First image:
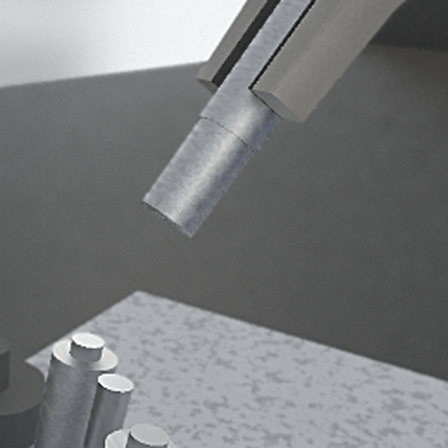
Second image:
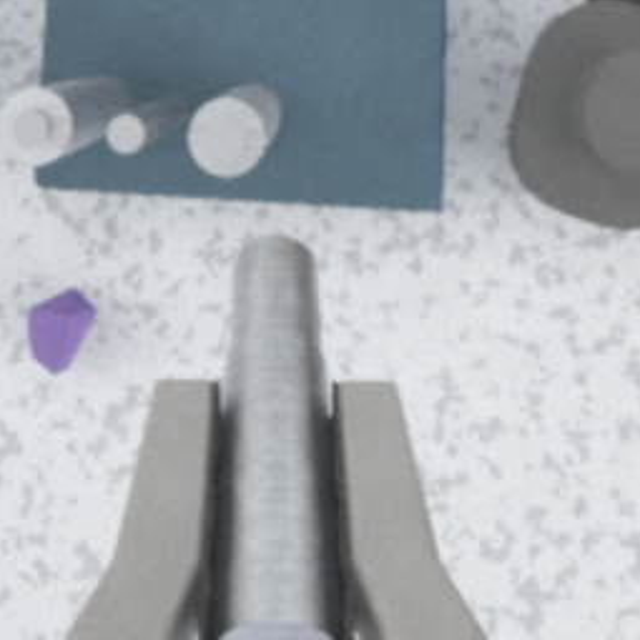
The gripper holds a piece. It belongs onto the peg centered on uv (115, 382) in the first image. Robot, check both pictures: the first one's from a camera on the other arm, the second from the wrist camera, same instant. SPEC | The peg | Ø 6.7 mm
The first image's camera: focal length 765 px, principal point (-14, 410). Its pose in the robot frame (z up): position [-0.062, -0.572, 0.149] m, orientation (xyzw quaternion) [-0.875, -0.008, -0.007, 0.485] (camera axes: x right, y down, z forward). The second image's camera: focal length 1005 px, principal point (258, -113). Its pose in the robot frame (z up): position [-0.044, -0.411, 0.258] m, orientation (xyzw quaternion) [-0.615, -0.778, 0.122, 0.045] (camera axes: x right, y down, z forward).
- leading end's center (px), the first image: (166, 219)
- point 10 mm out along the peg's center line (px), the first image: (127, 334)
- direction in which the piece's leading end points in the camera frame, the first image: [-0.55, 0.79, 0.28]
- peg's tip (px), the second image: (125, 133)
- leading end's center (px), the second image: (275, 268)
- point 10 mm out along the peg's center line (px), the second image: (112, 140)
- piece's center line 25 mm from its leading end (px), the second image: (275, 406)
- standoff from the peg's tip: 22.8 mm
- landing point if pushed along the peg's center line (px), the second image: (284, 236)
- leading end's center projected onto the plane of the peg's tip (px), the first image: (140, 320)
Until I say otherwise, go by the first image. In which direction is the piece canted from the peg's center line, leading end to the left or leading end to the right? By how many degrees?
left, 23°
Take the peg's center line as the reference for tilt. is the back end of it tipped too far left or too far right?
right
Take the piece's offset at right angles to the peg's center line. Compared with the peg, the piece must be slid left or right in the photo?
Left
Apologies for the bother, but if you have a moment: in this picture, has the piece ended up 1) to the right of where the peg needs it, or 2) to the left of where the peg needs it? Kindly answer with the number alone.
1
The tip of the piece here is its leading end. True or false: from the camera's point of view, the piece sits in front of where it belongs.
False
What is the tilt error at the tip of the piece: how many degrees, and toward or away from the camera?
17° toward the camera
